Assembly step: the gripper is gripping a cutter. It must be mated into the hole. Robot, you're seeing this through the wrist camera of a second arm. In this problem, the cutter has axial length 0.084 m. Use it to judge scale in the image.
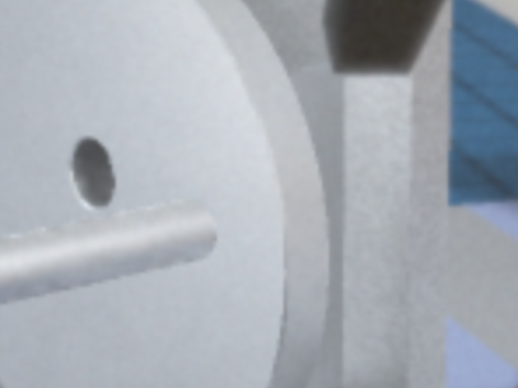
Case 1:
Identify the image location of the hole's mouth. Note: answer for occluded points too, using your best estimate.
(91, 173)
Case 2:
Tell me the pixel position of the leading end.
(201, 227)
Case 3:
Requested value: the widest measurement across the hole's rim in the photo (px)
71 px
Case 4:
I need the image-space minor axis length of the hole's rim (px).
41 px
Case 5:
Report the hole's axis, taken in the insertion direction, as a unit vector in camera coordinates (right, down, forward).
[0.84, -0.17, 0.52]
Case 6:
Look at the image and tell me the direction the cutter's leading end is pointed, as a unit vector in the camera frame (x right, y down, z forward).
[0.85, -0.17, 0.50]
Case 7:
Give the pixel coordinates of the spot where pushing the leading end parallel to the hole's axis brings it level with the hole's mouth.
(249, 216)
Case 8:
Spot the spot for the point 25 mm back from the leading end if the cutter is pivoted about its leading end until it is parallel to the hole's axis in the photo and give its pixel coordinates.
(43, 263)
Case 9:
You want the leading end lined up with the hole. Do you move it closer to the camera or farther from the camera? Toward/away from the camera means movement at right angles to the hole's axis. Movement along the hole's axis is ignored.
farther
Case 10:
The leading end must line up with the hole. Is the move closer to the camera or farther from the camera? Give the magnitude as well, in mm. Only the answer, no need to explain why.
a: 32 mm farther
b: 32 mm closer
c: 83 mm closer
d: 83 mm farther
a
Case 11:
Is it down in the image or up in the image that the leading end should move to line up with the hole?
up
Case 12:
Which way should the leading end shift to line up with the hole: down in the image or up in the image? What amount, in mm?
up, 10 mm
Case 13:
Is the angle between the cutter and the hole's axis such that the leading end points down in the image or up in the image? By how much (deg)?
0 degrees
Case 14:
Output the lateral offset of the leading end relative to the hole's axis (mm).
34 mm
